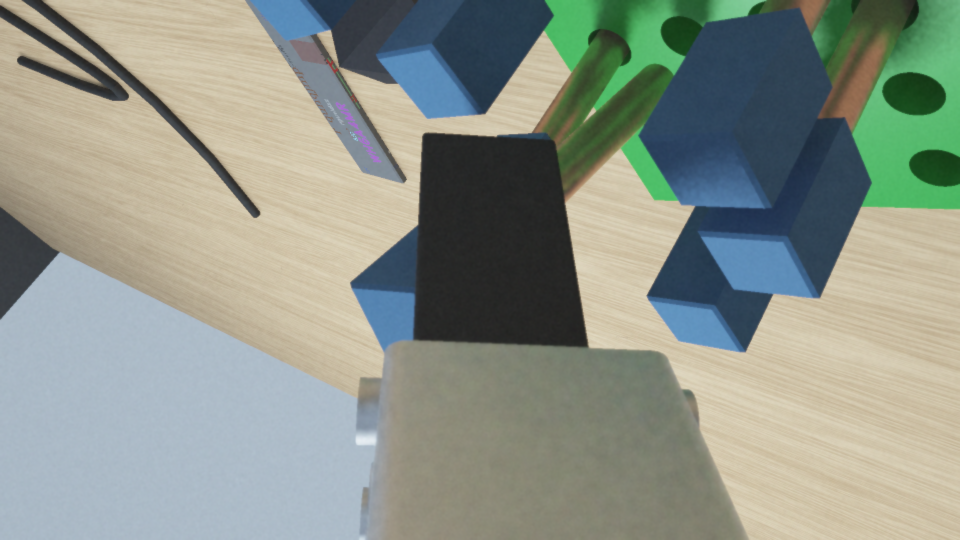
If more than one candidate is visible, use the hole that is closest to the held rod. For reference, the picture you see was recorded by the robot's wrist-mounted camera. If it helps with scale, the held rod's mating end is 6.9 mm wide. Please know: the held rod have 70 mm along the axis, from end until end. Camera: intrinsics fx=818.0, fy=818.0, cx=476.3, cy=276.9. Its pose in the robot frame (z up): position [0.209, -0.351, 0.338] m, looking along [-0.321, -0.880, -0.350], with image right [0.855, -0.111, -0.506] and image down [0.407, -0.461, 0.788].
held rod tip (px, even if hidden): (659, 81)
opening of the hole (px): (685, 37)
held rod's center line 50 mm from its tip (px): (495, 236)
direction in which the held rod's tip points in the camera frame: [0.57, -0.56, 0.60]
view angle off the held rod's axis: 35°
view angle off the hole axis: 49°
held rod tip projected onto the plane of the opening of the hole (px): (683, 40)
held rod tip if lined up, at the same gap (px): (660, 77)
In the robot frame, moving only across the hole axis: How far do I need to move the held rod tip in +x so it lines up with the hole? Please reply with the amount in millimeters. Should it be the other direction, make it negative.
0
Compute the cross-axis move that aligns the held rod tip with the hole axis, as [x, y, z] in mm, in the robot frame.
[0.1, 0.9, 0.0]
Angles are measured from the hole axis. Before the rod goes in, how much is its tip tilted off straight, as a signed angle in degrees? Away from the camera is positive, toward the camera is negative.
+18°
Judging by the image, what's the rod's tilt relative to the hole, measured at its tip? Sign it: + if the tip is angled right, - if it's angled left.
9°
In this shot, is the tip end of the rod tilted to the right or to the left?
It's tilted to the right.
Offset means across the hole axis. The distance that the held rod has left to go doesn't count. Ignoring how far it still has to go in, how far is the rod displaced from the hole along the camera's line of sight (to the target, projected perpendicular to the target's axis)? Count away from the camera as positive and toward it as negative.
+1 mm
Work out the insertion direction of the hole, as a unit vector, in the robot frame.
[0.00, 0.00, -1.00]
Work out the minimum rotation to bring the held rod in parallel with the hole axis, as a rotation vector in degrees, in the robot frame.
[19, 4, 0]
